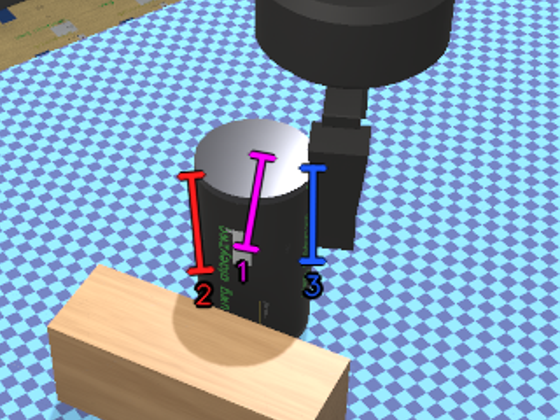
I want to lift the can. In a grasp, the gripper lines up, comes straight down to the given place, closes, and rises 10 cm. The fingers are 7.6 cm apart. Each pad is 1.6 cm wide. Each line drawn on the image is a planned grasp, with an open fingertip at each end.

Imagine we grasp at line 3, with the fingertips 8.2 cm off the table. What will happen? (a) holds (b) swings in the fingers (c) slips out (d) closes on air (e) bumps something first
c
